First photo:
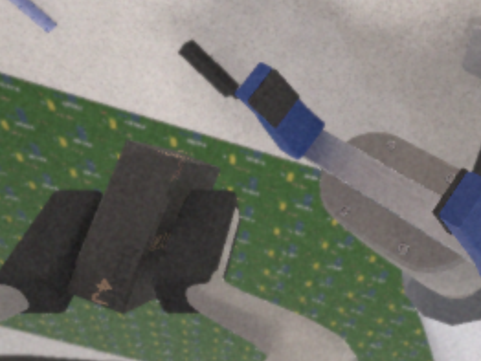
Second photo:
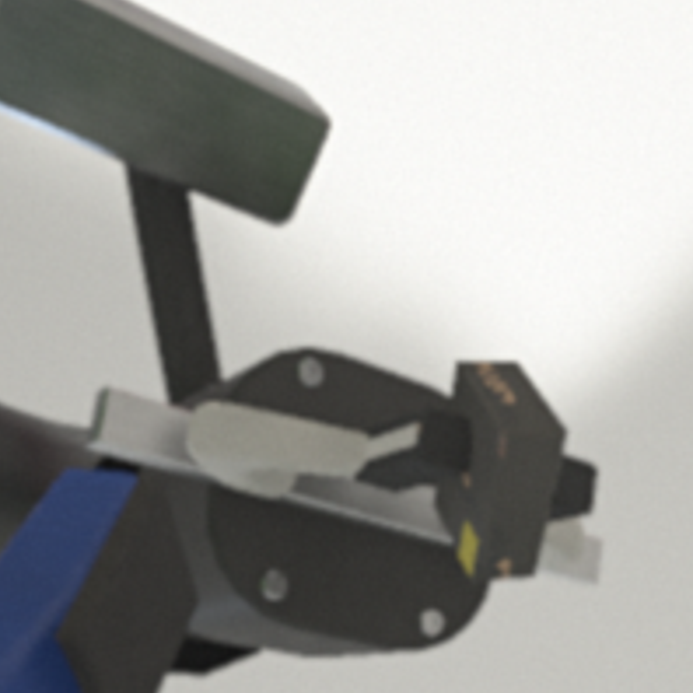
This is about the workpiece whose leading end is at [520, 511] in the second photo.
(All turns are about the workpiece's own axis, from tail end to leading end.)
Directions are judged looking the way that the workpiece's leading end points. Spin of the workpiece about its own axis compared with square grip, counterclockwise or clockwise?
Clockwise
